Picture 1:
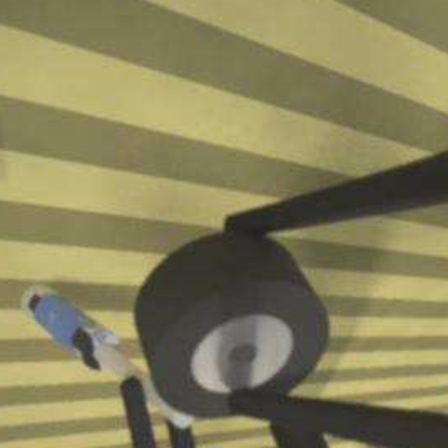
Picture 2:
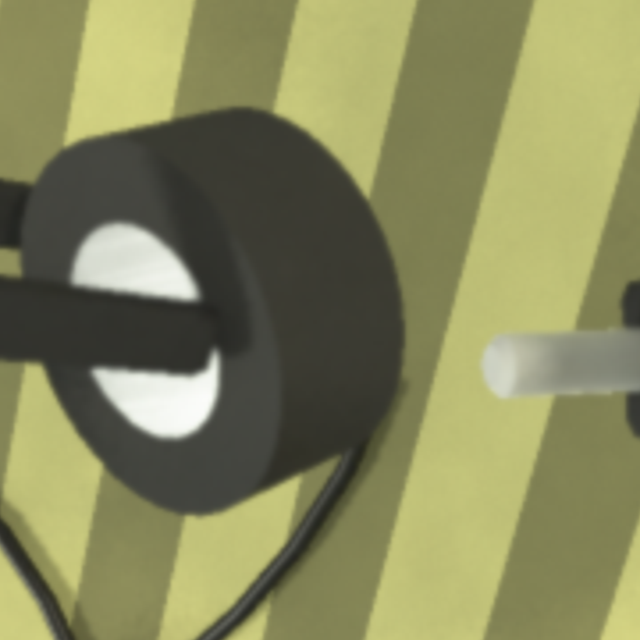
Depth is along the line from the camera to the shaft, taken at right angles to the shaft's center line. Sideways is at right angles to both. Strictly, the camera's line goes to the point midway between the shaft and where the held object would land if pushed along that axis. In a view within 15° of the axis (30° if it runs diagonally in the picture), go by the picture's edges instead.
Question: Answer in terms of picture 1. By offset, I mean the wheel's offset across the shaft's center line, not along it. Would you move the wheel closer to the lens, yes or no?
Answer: No
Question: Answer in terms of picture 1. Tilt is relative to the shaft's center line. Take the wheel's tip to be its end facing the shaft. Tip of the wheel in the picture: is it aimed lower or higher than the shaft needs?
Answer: higher
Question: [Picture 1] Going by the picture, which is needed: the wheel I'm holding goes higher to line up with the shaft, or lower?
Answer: lower
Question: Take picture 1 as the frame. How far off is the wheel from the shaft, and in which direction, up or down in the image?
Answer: 29.1 mm up
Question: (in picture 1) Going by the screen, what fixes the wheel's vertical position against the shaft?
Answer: Bring it lower
